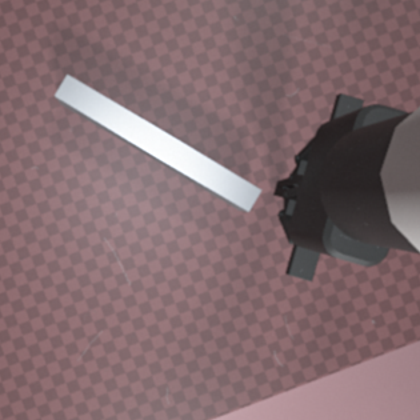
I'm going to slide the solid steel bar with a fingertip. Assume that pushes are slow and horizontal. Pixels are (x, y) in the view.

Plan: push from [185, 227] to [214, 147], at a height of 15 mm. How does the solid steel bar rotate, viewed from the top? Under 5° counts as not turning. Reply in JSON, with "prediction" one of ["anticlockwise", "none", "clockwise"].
{"prediction": "anticlockwise"}
